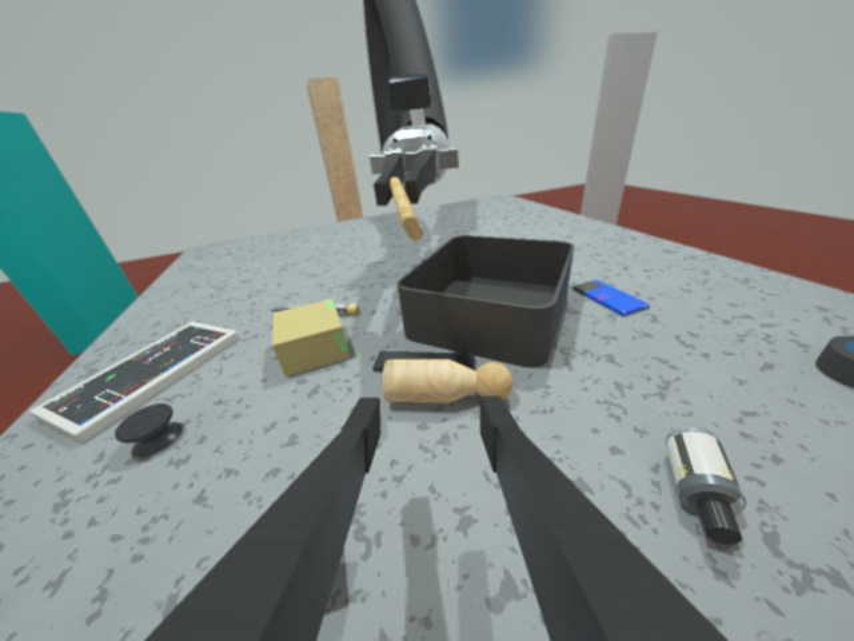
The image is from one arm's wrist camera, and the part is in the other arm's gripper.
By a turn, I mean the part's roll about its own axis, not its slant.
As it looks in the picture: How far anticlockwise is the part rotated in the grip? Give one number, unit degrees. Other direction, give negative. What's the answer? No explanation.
22.3

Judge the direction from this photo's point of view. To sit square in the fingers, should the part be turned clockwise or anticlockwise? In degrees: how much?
Clockwise, 22.3°

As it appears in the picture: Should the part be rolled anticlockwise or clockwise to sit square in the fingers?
Clockwise
